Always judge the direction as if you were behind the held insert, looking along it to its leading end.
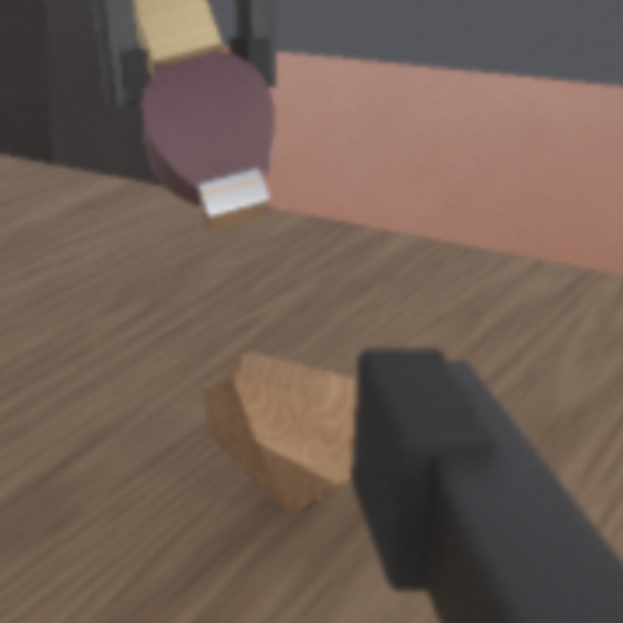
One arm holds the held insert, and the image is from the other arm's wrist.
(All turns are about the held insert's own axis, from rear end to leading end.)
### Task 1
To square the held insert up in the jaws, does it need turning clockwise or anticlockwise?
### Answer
Anticlockwise
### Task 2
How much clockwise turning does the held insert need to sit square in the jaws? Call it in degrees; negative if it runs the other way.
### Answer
-16.6
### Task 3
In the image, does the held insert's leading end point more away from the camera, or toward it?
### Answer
Toward
